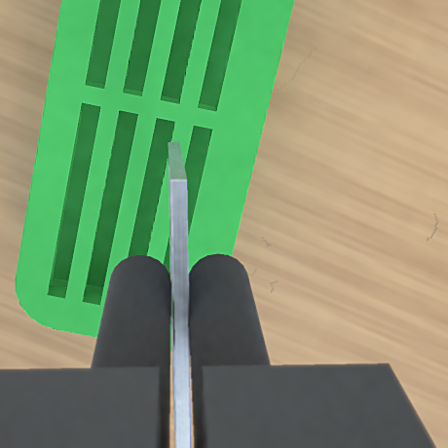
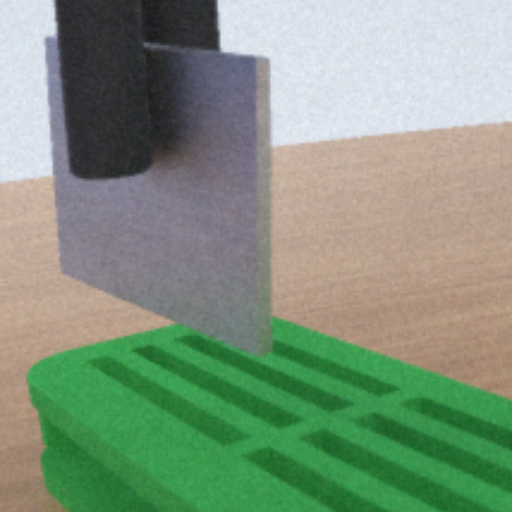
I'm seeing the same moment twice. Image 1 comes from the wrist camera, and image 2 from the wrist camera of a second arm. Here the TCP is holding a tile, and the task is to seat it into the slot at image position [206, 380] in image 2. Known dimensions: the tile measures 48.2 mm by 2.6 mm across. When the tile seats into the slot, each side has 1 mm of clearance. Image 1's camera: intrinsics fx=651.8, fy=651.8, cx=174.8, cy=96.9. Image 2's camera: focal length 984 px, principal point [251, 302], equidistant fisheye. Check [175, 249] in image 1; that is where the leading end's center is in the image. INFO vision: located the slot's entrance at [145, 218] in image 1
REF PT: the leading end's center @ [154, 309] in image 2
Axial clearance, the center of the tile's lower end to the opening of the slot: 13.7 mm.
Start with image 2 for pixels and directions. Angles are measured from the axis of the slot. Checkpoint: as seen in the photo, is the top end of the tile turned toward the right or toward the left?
right
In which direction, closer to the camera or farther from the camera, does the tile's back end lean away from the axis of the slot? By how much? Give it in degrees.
closer, 7 degrees
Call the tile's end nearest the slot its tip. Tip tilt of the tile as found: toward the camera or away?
As found, the tip is tilted 7° away from the camera.
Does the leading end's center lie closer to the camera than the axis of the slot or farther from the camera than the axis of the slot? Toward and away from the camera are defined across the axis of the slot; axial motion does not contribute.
closer
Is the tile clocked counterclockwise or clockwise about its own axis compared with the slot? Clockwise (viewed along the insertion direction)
counterclockwise
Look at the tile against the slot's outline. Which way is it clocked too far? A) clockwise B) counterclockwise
B
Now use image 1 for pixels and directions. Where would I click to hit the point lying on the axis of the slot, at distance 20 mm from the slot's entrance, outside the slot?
[140, 255]
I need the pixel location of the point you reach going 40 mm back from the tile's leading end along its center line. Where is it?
[181, 327]
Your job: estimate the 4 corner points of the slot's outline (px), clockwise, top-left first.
[156, 117], [175, 121], [135, 311], [117, 308]
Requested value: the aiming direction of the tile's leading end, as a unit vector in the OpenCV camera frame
[-0.02, -0.08, 1.00]
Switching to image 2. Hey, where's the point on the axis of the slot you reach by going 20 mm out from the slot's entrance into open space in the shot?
[194, 260]
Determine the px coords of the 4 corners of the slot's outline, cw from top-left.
[129, 350], [152, 344], [305, 420], [278, 428]
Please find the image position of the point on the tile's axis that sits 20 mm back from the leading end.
[148, 184]
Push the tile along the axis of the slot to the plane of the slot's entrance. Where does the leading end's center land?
[164, 392]
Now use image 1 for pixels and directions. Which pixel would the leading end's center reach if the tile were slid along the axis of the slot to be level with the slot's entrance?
[176, 224]
